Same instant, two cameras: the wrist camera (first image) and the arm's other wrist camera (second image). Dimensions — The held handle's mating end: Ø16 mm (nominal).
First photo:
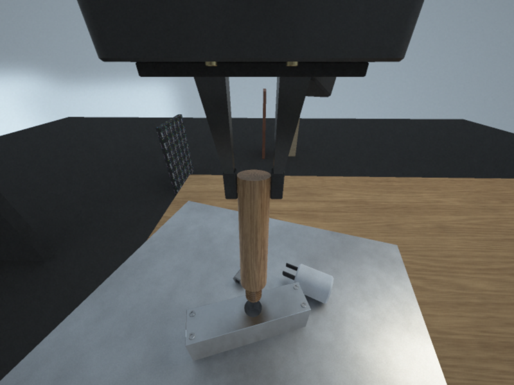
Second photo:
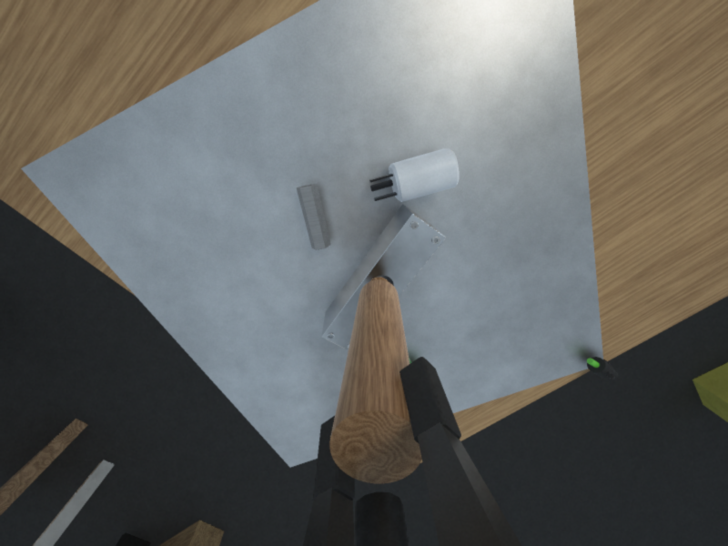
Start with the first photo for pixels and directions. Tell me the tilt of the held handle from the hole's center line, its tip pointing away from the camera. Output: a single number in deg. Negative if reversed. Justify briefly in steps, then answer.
Tip at (253, 295)
50 mm back along its center line: (253, 255)
If it were straight, that would be at (253, 263)
The difference has a component of 8.2 px away from the camera
At about 1.0 px/mm, that's 8.2 / 1.0 = 8.2 mm
Its rear end leans asin(8.2 / 50) = 9° that way, so its tip points towards the camera
Answer: -9
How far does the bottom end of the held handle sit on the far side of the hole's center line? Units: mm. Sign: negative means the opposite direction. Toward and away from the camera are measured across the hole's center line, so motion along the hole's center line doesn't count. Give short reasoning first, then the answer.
The first photo: tip at (253, 295), hole at (253, 307)
The second photo: tip at (378, 287), hole at (382, 286)
Let g be the gap along the axis, d the offset away from the first photo's camera, and s the offset to the right in the first photo
s ≈ 0.8 mm
In the first photo it looks 10.1 mm out along the axis: 0.43 g + 0.9 d = 10.1
In the second photo it looks 0.4 mm out along the axis: 0.46 g - 0.77 d - 0.45 s = 0.4
Solving: g = 11.4 mm, d = 5.8 mm
Answer: 5.8
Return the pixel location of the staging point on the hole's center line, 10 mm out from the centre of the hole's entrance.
(252, 302)
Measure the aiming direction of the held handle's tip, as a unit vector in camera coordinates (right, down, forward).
[-0.01, 0.91, 0.42]
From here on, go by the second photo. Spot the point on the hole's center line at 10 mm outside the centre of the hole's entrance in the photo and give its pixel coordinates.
(383, 292)
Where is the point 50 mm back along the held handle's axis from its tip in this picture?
(378, 319)
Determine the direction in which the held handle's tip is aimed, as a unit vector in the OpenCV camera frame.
[0.06, -0.28, 0.96]
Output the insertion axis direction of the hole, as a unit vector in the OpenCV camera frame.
[-0.04, -0.40, 0.91]
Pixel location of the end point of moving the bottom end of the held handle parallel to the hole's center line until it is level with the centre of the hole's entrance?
(377, 280)
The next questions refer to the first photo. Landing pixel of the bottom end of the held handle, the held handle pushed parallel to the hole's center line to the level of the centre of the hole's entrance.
(253, 301)
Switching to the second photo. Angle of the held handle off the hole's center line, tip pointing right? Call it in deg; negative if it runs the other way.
4
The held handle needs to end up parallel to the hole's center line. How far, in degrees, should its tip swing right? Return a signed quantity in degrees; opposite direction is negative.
-4
